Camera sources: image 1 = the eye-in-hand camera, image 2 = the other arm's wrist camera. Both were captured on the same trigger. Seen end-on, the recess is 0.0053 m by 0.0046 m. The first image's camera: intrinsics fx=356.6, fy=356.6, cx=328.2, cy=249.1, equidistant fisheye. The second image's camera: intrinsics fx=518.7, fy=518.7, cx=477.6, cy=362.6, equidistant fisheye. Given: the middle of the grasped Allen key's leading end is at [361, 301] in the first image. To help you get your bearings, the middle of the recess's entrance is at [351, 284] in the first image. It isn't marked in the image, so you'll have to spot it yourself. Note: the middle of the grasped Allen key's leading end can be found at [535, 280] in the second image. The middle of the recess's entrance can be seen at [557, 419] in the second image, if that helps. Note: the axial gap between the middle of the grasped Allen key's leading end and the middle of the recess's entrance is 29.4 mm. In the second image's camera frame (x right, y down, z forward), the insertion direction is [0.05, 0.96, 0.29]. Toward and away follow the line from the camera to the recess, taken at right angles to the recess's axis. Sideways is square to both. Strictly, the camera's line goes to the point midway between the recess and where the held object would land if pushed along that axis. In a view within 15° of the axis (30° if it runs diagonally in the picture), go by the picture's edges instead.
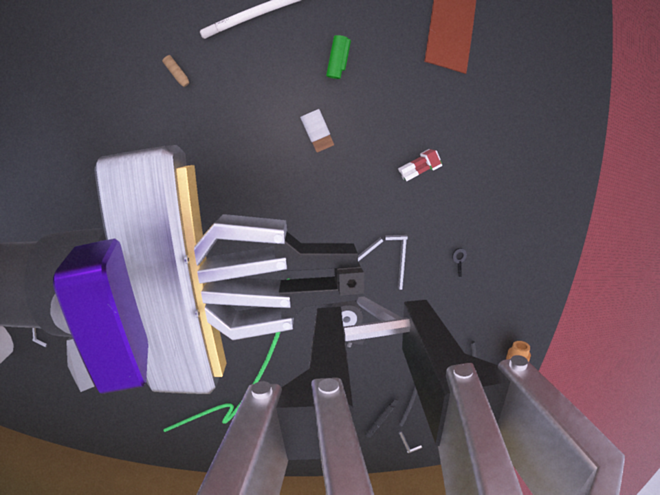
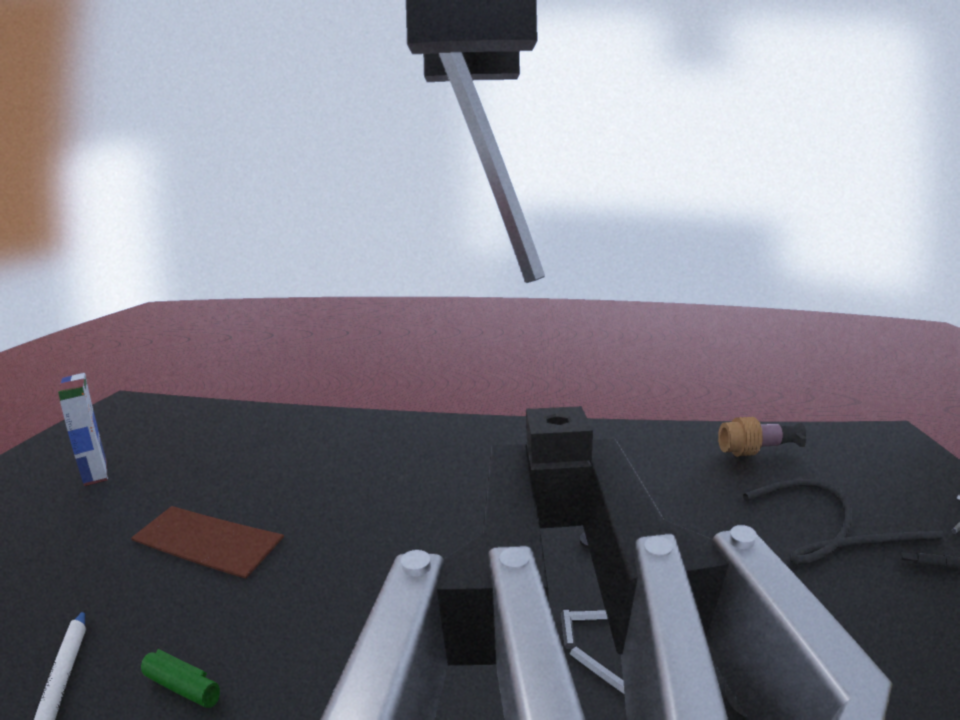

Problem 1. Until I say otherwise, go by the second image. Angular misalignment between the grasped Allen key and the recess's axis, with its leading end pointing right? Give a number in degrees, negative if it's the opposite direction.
17.6
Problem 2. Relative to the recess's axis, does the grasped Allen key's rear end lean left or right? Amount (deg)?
17.6° left
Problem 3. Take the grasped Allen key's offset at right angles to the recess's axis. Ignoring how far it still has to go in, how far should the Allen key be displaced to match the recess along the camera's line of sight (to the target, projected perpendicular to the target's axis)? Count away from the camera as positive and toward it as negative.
+0.9 mm
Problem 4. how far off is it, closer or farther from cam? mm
closer, 0.9 mm
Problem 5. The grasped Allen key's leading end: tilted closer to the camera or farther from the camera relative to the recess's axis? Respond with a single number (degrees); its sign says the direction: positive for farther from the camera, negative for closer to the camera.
-1.7
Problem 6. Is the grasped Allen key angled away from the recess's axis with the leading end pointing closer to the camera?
Yes
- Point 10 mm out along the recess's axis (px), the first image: [355, 291]
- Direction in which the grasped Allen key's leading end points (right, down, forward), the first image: [-0.15, -0.01, 0.99]
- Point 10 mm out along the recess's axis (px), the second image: [558, 374]
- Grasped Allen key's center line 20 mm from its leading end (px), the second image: [500, 182]
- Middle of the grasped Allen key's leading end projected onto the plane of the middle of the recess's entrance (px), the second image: [537, 420]
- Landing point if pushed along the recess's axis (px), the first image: [351, 276]
